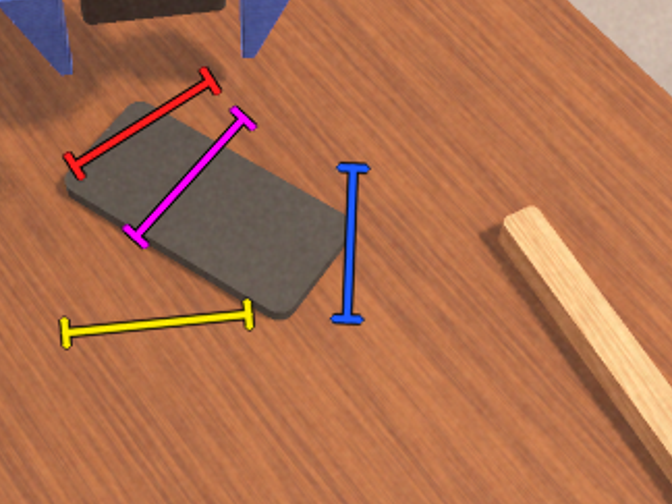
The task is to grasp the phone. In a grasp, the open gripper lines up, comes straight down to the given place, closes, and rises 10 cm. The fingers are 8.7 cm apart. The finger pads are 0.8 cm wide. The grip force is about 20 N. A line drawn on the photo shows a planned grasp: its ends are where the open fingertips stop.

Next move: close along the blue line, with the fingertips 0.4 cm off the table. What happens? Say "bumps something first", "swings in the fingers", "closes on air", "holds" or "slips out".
slips out
